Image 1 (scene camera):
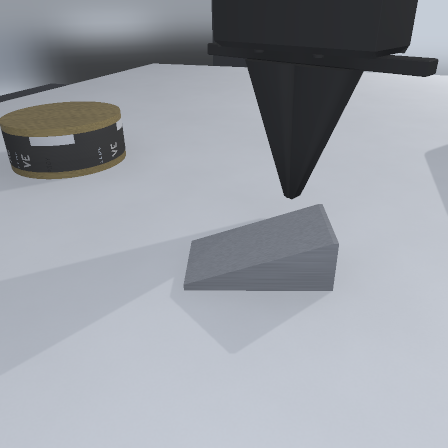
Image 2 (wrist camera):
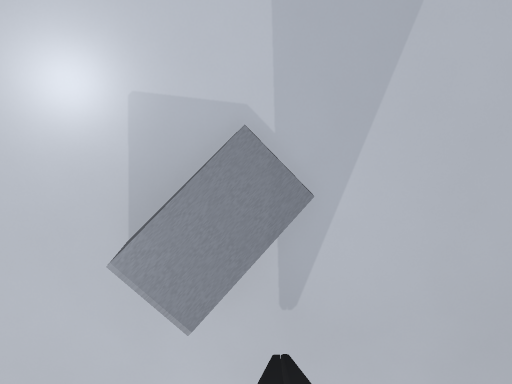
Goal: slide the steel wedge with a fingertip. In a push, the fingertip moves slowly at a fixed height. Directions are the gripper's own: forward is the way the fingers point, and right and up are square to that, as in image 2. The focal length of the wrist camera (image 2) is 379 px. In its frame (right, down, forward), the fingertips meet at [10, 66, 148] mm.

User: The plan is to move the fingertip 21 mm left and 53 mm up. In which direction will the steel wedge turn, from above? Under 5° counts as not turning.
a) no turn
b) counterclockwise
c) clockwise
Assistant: b

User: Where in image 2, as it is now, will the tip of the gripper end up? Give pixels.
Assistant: [223, 234]

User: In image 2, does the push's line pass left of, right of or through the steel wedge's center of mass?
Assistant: Right of it
